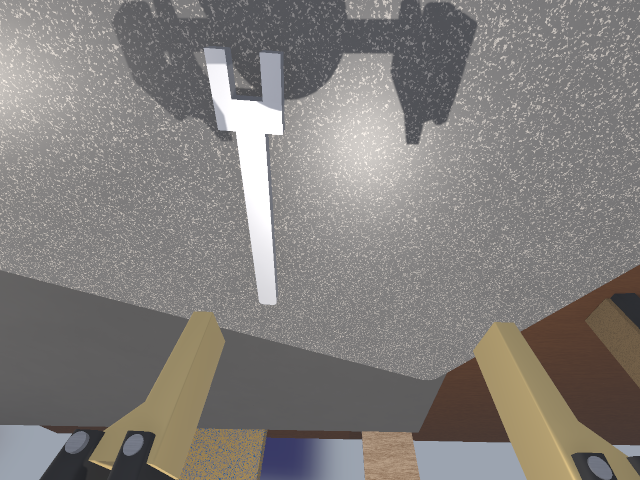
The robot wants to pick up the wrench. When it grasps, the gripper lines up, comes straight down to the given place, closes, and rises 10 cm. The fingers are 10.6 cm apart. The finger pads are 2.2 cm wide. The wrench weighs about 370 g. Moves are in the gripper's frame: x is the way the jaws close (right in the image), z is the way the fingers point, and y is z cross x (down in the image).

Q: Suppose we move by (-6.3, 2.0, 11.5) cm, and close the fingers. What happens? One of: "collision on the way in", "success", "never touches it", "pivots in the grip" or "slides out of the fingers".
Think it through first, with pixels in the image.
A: Open fingertips: (193, 208) and (328, 212)
Their height above the table: 0.4 cm
Way in: clear.
The fingers overlap it by 0.6 cm from their tips.
Width at the pads: 1.8 cm
Once gripped, the pads press on it head-on.
Weight: about 370 g
Center of mass: (259, 205), 0.6 cm horizontally from the middle of where it's gripped
The pads can hold that.
Answer: success
